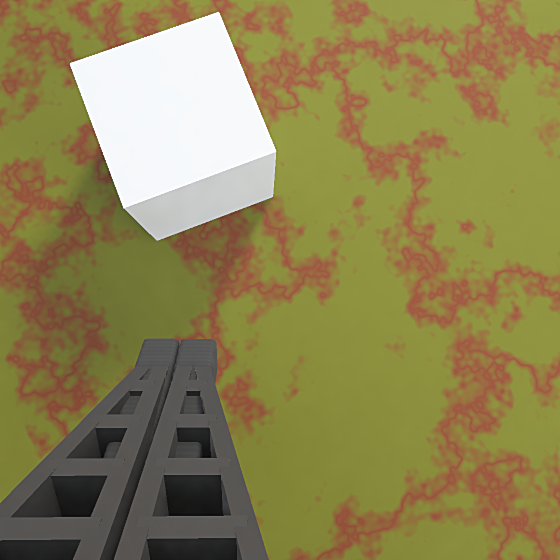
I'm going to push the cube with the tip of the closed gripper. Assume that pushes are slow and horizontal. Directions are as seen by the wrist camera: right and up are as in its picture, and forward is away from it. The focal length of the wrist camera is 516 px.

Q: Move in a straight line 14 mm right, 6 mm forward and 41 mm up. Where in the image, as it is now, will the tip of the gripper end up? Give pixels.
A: (258, 144)

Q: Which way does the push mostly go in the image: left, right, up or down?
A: up

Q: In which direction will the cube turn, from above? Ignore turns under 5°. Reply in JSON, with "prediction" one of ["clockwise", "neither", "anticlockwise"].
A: {"prediction": "anticlockwise"}
